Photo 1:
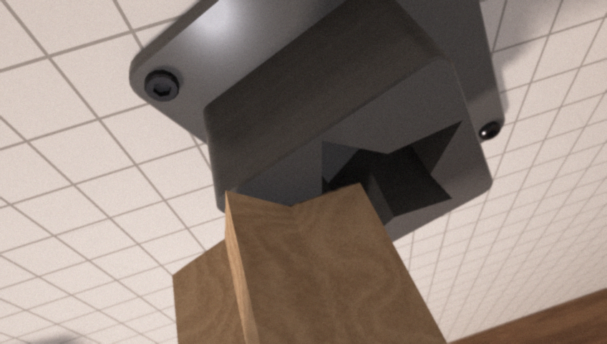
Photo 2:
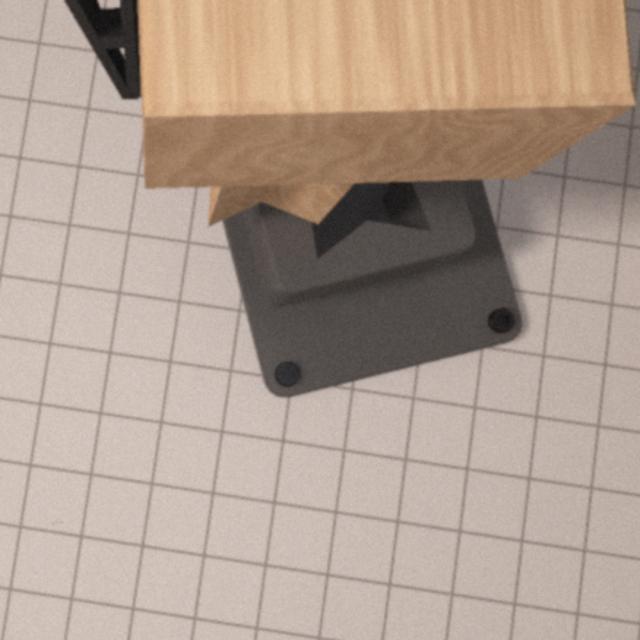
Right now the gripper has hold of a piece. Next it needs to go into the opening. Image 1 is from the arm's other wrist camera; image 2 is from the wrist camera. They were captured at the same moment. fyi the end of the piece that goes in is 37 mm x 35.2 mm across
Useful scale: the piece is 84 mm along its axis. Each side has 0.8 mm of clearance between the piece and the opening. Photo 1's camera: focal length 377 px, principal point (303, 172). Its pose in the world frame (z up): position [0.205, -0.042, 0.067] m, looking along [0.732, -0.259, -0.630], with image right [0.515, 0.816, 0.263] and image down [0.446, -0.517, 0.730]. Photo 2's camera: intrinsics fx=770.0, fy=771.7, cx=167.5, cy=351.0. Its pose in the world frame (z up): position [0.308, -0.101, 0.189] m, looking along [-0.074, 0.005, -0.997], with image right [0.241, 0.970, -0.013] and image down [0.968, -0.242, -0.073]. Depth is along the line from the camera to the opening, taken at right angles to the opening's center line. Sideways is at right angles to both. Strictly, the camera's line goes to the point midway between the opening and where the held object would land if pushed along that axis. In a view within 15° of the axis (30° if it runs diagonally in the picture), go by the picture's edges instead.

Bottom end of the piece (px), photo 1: (275, 238)
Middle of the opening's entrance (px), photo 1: (374, 195)
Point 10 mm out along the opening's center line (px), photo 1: (395, 239)
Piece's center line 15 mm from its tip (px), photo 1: (299, 314)
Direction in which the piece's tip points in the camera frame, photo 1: [-0.30, -0.71, 0.64]
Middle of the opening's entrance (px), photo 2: (353, 168)
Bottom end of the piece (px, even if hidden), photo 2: (258, 153)
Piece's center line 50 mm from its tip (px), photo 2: (309, 35)
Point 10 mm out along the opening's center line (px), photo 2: (364, 152)
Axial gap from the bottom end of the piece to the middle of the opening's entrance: 2.0 mm
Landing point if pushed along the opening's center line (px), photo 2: (257, 156)
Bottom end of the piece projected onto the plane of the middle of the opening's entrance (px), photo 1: (273, 229)
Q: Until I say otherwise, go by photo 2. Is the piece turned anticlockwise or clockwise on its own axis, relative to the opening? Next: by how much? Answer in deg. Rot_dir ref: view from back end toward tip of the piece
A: Clockwise, 12 deg
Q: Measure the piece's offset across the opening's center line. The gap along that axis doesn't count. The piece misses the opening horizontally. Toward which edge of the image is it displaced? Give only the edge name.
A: left
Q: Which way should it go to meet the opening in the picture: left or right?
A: Right
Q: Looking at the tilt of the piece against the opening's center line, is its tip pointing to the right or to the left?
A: Left
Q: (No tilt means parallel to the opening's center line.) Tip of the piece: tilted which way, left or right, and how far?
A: 2° to the left
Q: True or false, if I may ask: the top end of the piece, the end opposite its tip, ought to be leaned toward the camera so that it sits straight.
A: True
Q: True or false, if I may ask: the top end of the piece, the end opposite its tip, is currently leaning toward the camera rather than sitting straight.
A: False
